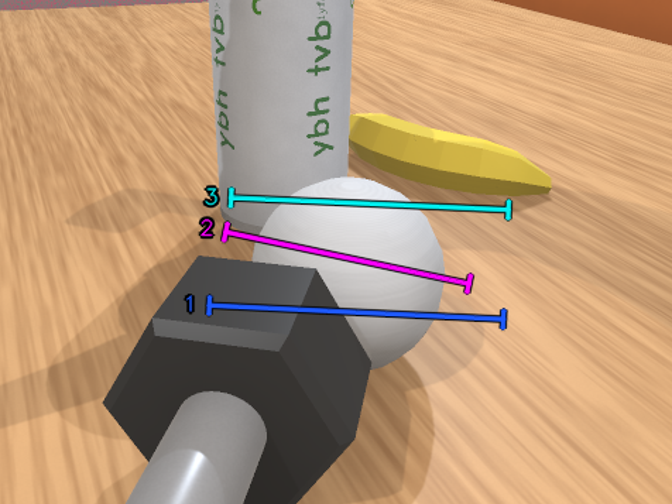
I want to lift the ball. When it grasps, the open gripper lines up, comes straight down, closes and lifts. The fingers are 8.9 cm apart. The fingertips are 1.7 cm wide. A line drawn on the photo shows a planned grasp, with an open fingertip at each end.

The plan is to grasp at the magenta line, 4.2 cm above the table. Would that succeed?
Yes
